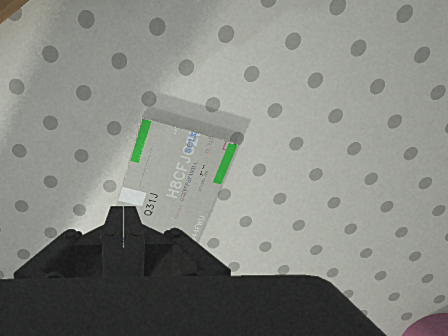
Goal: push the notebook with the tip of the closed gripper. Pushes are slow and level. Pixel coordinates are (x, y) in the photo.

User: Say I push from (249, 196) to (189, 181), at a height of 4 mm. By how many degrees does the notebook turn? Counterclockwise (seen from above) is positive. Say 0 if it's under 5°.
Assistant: 19
